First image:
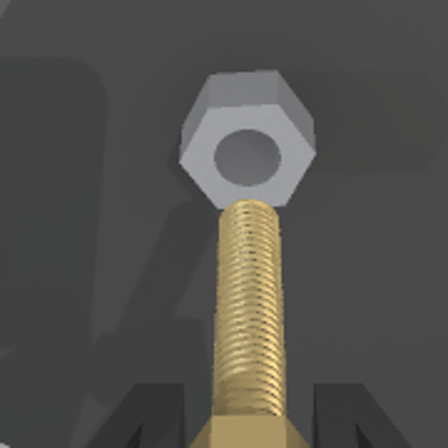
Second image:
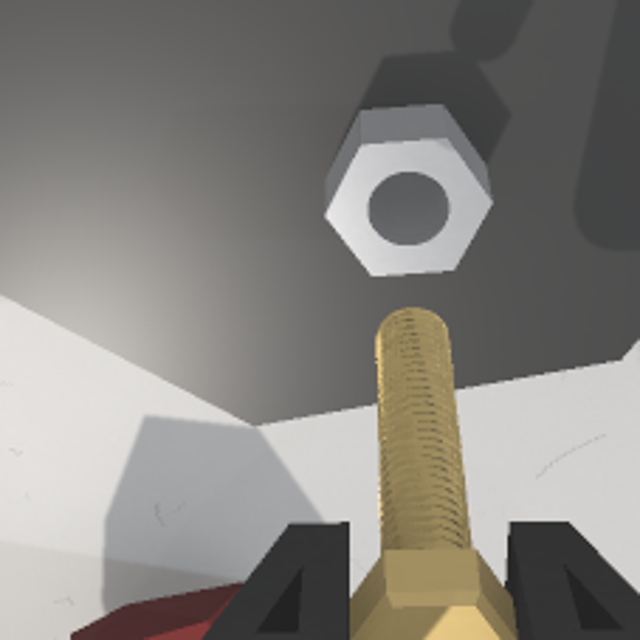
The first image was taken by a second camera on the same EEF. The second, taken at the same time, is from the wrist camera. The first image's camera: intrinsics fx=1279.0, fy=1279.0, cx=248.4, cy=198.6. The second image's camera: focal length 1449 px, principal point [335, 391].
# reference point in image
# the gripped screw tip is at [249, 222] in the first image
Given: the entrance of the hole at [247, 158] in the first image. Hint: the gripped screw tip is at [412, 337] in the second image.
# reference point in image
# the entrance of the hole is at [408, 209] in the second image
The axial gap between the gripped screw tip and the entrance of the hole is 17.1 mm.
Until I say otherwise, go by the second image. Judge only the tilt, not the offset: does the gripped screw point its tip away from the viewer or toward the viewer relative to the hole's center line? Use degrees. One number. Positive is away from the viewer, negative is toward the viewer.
0
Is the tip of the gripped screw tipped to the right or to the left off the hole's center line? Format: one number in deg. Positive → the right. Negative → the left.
0
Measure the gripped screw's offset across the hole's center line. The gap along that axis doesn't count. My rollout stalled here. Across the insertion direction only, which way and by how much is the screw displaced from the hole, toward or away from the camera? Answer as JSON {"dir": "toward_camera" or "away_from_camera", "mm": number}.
{"dir": "away_from_camera", "mm": 3.0}
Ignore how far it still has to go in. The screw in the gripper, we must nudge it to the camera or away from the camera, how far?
To the camera, 3.0 mm.
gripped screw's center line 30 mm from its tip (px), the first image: [249, 440]
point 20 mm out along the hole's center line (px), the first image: [247, 265]
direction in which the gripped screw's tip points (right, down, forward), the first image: [0.00, -0.54, 0.84]
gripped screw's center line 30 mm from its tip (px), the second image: [428, 583]
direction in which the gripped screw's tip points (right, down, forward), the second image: [0.01, -0.54, 0.84]
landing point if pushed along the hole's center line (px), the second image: [406, 239]
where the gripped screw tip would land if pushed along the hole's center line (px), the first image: [249, 134]
